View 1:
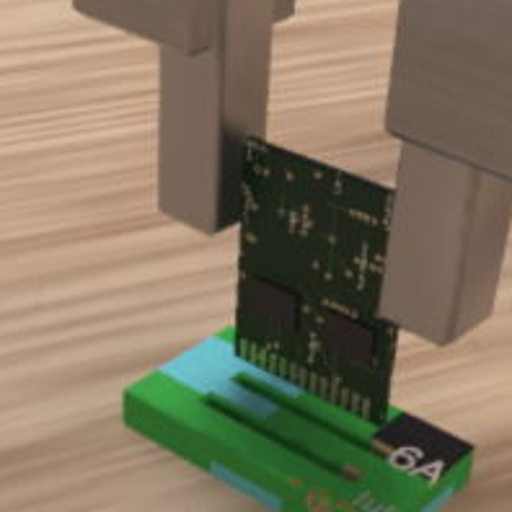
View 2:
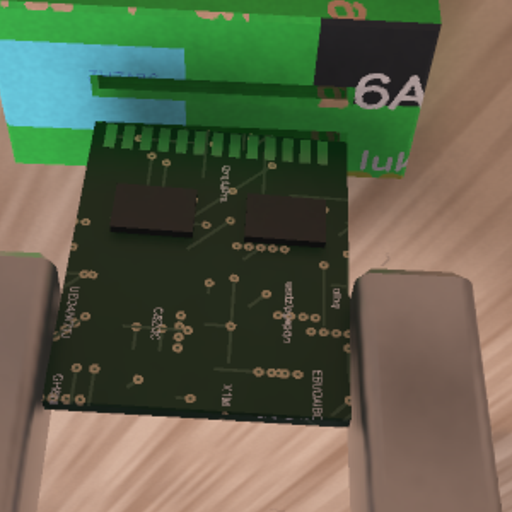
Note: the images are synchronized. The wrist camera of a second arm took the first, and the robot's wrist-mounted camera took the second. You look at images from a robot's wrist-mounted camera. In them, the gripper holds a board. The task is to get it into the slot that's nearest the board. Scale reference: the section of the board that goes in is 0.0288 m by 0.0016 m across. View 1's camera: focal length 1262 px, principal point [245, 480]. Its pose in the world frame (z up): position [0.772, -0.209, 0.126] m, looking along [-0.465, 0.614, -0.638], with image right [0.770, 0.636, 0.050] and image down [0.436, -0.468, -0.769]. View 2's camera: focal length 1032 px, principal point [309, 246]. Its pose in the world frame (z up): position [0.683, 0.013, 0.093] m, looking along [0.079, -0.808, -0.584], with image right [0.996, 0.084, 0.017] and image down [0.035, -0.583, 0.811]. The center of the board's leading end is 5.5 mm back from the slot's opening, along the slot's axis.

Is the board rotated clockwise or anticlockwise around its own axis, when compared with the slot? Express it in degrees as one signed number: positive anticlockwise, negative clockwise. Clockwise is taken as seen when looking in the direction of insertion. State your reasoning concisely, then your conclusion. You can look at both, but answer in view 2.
Across its leading end, its midline runs from [95, 125] to [346, 145]
Matched to the slot, that would run from [96, 127] to [346, 143]
So it's rolled about 1° clockwise
Answer: -1

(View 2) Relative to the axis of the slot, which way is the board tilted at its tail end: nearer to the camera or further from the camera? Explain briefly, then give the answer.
If it were straight, the board would be seen about 48° from end-on
It's seen about 46° from end-on
Its tail end leans 48 - 46 = 2° nearer to the camera, so its leading end points further from the camera
Answer: Nearer

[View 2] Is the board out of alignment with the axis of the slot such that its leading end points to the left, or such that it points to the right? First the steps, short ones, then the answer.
Leading end at [222, 135]
30 mm back along its center line: [202, 357]
If it were straight, that would be at [212, 363]
The difference has a component of 9.8 px to the left
At about 10.26 px/mm, that's 9.8 / 10.26 = 1.0 mm
Its tail end leans asin(1.0 / 30) = 2° that way, so its leading end points to the right
Answer: Right

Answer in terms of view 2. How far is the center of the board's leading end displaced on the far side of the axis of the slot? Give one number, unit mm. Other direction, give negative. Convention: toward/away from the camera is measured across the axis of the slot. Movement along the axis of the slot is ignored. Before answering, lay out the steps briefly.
View 2: leading end at [222, 135], slot at [223, 92]
View 1: leading end at [307, 389], slot at [309, 413]
Let g be the gap along the axis, d the offset away from view 2's camera, and s the offset to the right in view 2
s ≈ 0.0 mm
In view 2 it looks 5.0 mm out along the axis: 0.72 g + 0.7 d = 5.0
In view 1 it looks 3.8 mm out along the axis: 0.81 g - 0.49 d - 0.34 s = 3.8
Solving: g = 5.6 mm, d = 1.4 mm
Answer: 1.4
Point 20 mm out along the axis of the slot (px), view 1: [320, 305]
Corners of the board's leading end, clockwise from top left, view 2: [95, 120], [347, 141], [345, 150], [96, 130]
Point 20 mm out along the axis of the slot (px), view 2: [218, 228]
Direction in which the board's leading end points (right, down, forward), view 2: [0.01, -0.79, 0.61]
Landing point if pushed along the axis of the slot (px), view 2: [223, 100]
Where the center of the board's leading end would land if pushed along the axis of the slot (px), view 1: [304, 417]

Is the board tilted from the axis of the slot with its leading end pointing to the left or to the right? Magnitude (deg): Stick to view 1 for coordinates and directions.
0°

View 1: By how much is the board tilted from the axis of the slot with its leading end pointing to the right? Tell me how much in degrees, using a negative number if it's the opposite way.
0

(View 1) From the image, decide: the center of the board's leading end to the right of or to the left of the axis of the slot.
Left

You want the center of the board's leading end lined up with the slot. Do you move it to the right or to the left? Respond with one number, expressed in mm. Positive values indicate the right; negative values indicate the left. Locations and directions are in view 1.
0.8
